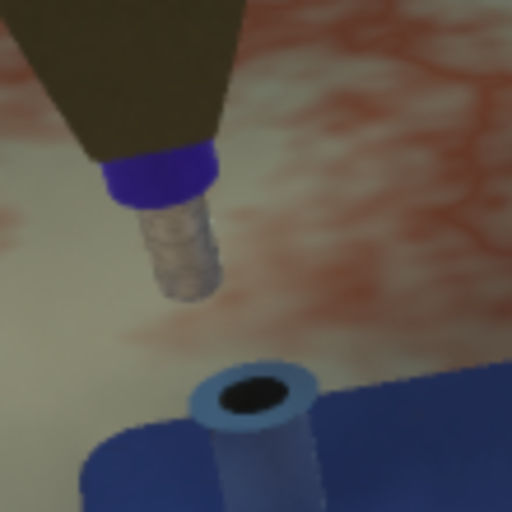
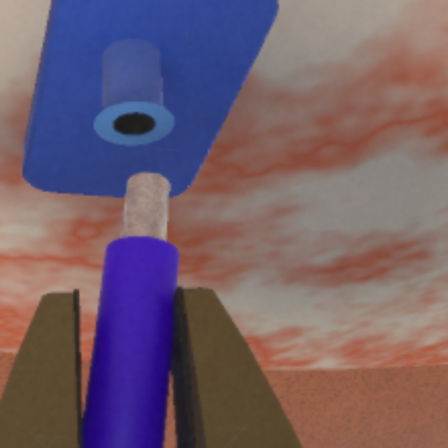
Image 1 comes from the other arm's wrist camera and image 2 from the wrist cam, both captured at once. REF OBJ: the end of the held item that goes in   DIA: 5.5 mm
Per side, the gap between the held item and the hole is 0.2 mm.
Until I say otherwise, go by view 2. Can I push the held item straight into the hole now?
Not yet. Swing the held item's back end 6 deg right and 4 deg to the far side, pivoting on its tip. Shift the held item 1.6 mm left and 2.8 mm to the far side. Then push it straight in.
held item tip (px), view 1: [193, 288]
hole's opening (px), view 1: [253, 395]
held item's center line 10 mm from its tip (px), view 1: [166, 187]
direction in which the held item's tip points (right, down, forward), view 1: [0.07, 0.75, 0.66]
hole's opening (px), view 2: [134, 124]
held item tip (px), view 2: [148, 179]
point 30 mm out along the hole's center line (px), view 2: [140, 327]
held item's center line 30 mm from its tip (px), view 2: [126, 399]
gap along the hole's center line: 10.6 mm
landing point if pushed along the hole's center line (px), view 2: [145, 112]
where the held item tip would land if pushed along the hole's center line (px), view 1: [216, 396]
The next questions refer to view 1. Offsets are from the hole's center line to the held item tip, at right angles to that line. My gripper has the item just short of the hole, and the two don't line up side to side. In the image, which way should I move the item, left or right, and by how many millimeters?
Right, 3.1 mm
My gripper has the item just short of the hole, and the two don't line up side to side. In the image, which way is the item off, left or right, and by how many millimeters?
Left, 3.1 mm
